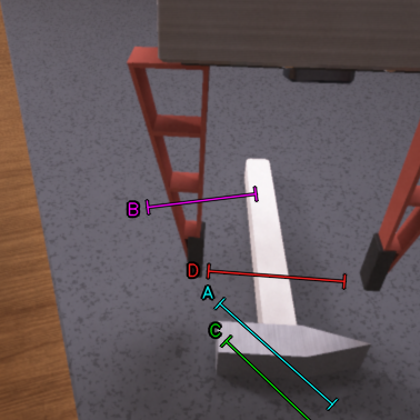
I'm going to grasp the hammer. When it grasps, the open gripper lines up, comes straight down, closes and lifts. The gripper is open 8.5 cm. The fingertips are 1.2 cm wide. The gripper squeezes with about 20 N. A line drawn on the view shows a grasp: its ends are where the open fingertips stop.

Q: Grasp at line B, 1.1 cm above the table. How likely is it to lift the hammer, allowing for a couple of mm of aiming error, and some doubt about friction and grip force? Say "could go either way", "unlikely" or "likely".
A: unlikely
